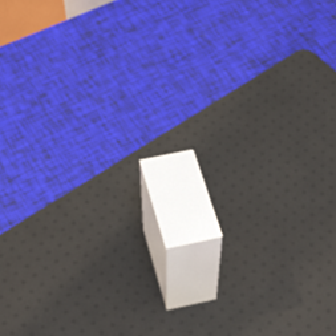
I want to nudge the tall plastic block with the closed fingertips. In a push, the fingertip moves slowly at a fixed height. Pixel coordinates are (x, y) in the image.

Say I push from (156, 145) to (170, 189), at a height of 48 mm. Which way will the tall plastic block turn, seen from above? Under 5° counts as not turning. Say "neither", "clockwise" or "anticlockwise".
neither

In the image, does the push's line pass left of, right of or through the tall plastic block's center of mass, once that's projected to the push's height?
Through it

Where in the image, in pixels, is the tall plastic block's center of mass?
(179, 232)

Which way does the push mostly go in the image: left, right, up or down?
down
